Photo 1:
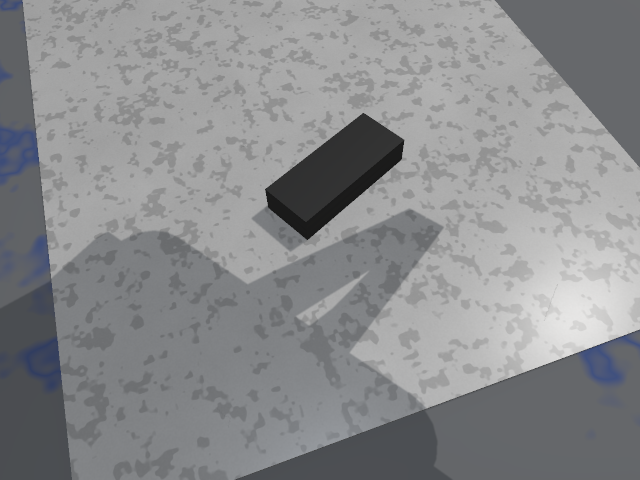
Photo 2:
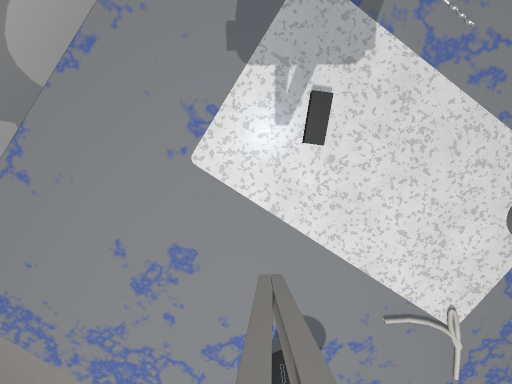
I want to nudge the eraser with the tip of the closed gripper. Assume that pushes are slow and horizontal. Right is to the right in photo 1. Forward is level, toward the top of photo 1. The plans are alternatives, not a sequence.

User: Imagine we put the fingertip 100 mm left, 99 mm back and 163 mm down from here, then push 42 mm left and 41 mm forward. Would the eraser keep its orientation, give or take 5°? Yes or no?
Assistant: No

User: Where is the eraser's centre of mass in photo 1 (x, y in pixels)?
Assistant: (336, 173)

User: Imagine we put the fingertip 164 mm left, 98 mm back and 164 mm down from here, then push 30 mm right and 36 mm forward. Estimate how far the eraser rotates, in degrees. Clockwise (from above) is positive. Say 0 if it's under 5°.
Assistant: 0

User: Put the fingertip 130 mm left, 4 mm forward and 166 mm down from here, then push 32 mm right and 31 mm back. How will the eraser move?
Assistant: It slides, and turns clockwise by about 25° (seen from above).

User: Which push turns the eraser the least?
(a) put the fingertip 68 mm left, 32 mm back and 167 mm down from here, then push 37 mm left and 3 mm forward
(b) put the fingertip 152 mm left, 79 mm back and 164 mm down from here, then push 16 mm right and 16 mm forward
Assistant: (b)

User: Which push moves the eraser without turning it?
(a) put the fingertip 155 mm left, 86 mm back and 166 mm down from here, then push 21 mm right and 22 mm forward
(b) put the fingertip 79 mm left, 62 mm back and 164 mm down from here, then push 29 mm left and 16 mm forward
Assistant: (a)

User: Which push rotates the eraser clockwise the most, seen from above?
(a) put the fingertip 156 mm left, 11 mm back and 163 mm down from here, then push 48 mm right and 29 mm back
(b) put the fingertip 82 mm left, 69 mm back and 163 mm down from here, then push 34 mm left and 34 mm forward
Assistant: (a)

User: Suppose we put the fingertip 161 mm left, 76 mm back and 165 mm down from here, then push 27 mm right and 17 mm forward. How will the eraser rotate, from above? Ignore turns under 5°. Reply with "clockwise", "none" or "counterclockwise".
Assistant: none
